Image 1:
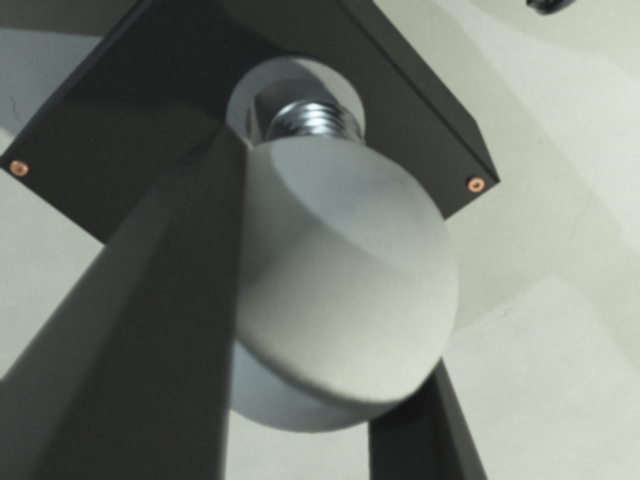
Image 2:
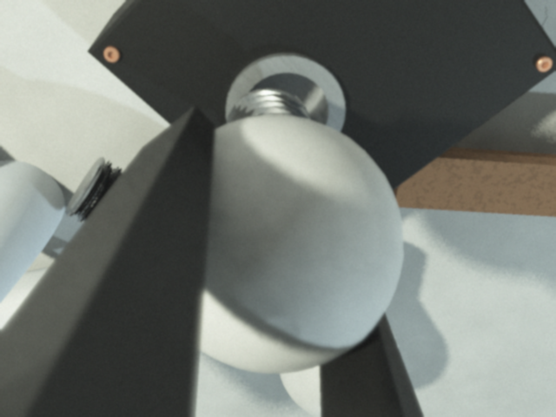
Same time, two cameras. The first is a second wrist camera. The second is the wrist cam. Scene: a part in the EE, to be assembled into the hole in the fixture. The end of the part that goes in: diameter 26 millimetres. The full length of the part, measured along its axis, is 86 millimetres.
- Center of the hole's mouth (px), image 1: [295, 126]
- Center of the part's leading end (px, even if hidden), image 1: [315, 141]
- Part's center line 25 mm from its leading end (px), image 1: [313, 191]
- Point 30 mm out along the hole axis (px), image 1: [290, 182]
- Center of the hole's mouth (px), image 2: [285, 114]
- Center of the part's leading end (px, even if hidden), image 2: [269, 126]
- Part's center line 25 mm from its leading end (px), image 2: [271, 167]
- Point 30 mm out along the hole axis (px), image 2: [290, 160]
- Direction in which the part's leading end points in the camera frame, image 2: [-0.03, -0.55, 0.84]
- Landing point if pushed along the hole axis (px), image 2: [268, 113]
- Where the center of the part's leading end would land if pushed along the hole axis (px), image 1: [315, 126]
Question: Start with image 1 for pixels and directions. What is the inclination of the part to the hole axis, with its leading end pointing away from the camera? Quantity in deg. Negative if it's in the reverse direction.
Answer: 0.0
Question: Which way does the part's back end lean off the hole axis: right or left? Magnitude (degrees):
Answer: 0.0 degrees
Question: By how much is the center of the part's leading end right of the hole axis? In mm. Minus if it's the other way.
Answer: 5
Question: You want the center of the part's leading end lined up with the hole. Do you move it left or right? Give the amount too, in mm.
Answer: 5 mm left
